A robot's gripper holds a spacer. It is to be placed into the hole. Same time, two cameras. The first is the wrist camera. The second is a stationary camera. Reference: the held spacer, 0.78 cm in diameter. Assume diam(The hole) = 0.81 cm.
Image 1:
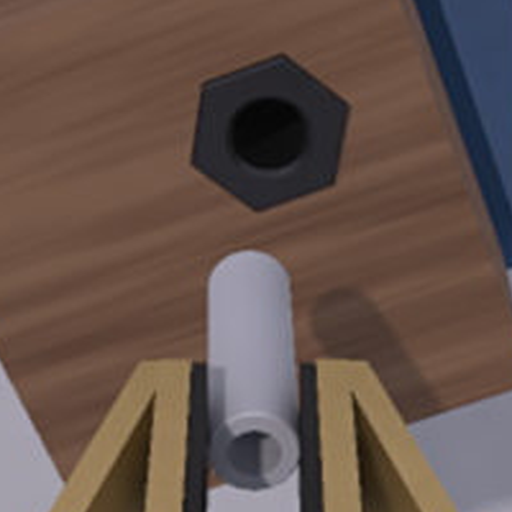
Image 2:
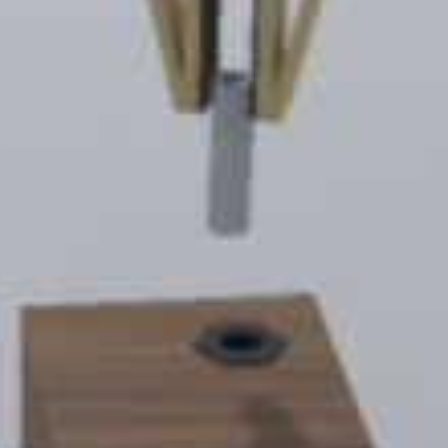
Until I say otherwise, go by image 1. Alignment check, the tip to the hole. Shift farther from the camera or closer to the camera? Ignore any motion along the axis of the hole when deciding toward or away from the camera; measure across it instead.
Closer
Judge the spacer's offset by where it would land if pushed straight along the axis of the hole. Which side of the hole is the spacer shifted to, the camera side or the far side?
The far side, 5 mm.
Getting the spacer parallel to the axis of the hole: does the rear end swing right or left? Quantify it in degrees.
Left, 1°
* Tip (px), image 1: (249, 287)
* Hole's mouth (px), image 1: (269, 137)
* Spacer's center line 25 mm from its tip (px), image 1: (253, 423)
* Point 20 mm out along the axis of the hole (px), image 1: (272, 219)
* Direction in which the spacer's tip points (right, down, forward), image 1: [-0.02, -0.54, 0.84]
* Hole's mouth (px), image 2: (240, 340)
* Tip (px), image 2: (227, 227)
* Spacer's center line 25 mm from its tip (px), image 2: (233, 101)
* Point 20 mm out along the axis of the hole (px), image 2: (244, 244)
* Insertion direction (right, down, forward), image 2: [-0.09, 0.89, 0.44]
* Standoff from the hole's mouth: 25 mm
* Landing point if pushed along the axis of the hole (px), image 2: (223, 350)
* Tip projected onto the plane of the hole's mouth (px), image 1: (247, 178)
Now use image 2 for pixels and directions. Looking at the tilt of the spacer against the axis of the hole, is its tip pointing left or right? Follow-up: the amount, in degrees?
Left, 1°
